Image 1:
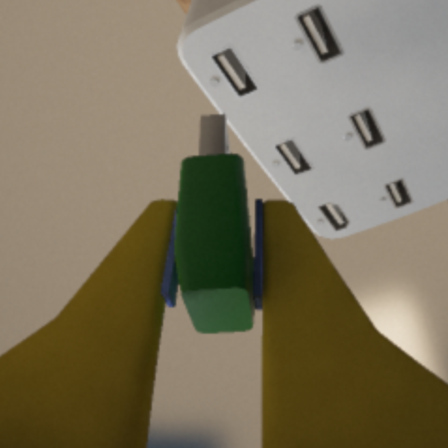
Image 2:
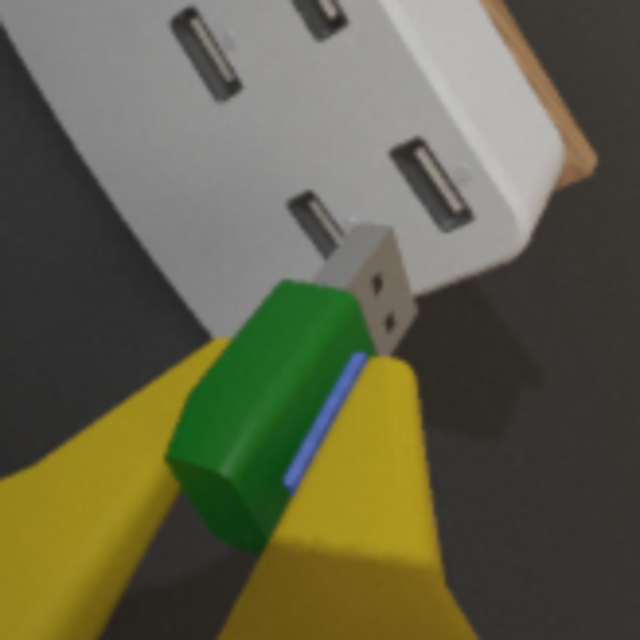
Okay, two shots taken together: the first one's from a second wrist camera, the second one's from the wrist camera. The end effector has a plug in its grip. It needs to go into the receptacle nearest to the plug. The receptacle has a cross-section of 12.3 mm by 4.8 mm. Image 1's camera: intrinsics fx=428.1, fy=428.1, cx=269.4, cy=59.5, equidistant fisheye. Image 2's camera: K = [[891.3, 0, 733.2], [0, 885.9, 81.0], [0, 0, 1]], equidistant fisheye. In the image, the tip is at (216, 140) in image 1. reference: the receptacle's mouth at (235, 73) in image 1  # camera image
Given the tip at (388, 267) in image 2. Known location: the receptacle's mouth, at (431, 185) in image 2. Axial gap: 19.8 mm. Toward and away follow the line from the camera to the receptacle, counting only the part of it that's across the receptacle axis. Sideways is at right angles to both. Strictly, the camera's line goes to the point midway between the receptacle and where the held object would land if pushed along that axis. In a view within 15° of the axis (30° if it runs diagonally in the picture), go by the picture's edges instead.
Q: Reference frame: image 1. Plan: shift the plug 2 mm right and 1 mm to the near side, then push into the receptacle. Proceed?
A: No. Swing the plug's tail end 4° left and 4° to the far side, pivoting on its tip. Roll it 25° counterclockwise, as seen from its tail end. Then make that move, and push it straight in.
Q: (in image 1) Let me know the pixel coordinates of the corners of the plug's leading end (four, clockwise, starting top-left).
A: (200, 114), (225, 112), (231, 163), (208, 165)
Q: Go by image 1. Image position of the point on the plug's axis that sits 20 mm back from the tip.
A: (217, 226)
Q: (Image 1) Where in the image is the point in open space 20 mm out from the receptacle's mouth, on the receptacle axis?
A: (229, 136)
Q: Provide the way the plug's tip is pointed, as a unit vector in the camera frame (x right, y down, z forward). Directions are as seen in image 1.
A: [-0.10, -0.48, 0.87]
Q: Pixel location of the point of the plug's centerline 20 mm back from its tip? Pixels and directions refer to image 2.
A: (299, 394)
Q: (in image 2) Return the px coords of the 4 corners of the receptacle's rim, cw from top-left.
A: (392, 153), (419, 139), (472, 217), (444, 229)
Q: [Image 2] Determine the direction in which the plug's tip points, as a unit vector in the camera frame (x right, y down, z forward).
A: [0.15, -0.44, 0.88]
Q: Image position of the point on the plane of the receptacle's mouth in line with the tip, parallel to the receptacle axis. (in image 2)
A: (448, 179)
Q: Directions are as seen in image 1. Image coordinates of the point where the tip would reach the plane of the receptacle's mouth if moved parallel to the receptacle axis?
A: (224, 77)
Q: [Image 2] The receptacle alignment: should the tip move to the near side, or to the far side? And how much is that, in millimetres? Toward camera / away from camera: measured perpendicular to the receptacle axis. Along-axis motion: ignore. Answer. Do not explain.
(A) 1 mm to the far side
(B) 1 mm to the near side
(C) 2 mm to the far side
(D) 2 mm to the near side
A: C
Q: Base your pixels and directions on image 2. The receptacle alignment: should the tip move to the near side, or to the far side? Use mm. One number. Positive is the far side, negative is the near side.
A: 2
